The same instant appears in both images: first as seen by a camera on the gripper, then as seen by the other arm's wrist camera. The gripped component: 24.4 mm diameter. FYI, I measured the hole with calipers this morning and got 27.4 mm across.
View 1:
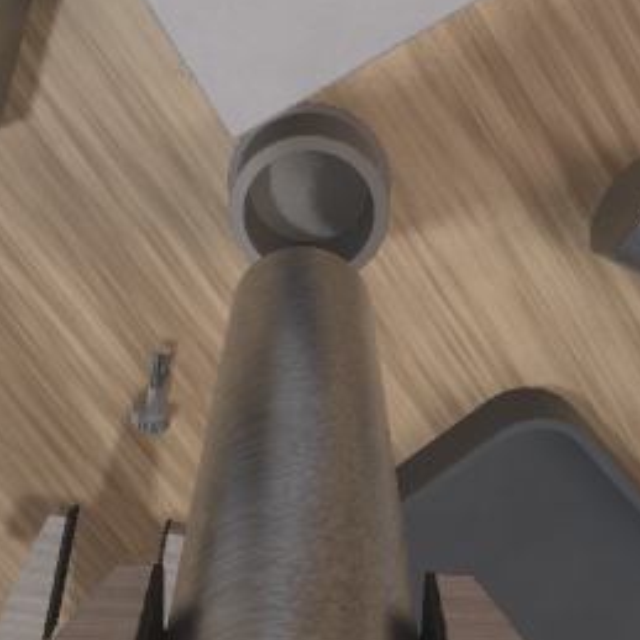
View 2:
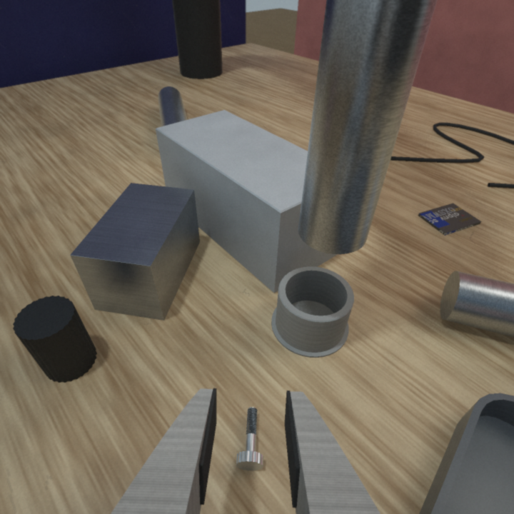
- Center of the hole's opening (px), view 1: [308, 214]
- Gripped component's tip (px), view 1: [301, 312]
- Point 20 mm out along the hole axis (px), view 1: [308, 246]
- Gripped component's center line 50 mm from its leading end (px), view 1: [297, 468]
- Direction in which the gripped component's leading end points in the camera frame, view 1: [0.02, -0.31, 0.95]
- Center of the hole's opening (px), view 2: [316, 291]
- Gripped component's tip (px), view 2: [332, 232]
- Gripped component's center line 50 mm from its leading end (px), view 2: [363, 80]
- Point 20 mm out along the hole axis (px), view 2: [322, 258]
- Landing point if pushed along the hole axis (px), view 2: [317, 301]
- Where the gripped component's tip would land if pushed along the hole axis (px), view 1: [303, 240]

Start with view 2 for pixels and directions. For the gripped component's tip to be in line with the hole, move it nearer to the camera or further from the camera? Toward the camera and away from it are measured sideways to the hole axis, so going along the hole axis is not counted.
Further

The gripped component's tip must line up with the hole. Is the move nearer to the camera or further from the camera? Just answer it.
Further

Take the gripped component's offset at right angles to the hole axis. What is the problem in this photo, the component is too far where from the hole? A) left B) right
B

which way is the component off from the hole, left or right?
right

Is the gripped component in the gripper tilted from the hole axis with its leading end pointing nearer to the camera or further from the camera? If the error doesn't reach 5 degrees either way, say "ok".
ok
